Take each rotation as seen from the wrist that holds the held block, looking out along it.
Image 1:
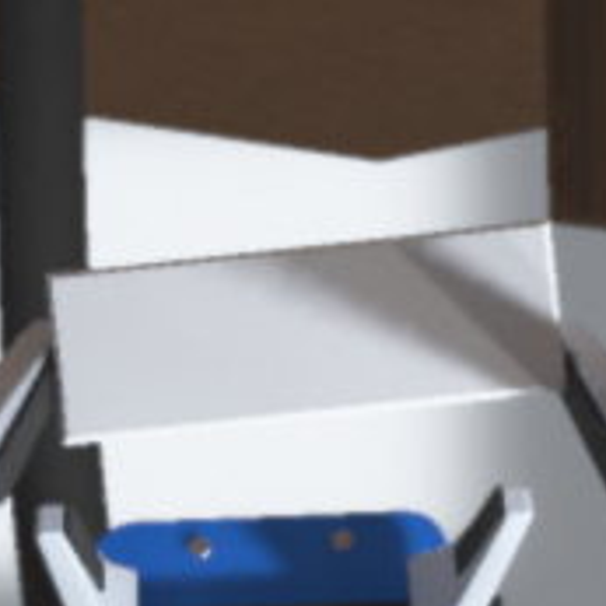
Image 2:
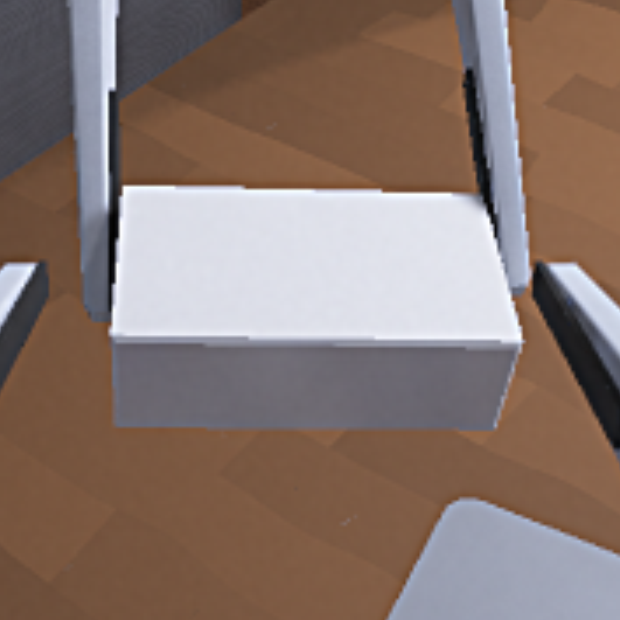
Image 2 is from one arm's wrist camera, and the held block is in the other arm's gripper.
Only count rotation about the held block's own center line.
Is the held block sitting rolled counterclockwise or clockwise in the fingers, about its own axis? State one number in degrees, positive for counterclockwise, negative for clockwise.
6

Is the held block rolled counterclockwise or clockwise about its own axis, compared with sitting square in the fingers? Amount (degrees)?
Counterclockwise, 6 degrees
